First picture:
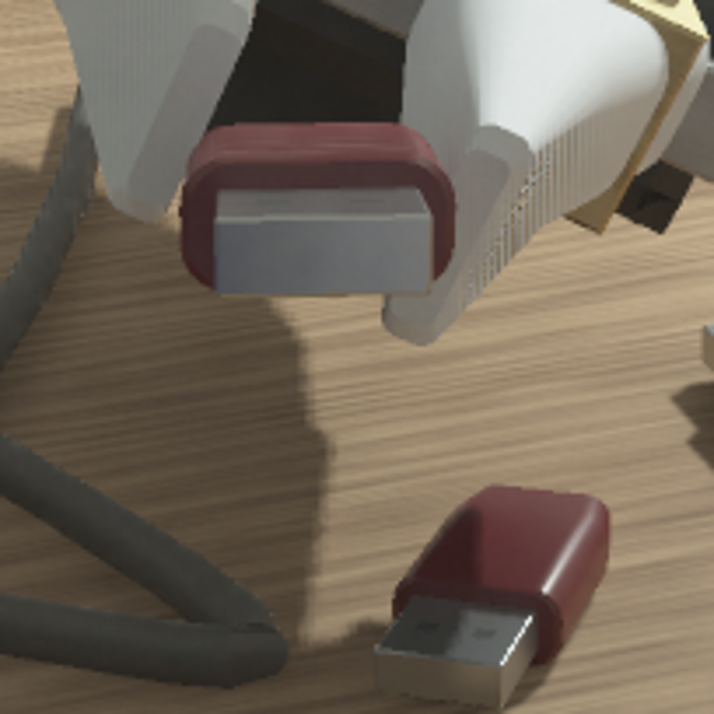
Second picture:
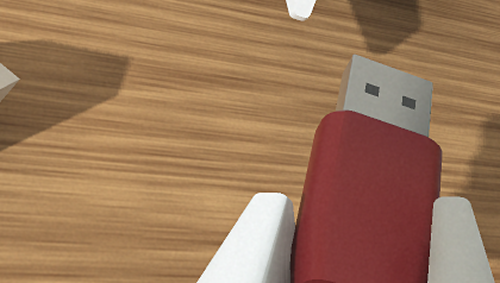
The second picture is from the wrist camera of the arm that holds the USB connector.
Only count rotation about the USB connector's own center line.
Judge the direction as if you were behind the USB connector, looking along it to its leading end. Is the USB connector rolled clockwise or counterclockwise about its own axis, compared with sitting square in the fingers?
Clockwise
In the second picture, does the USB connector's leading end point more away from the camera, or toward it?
Away
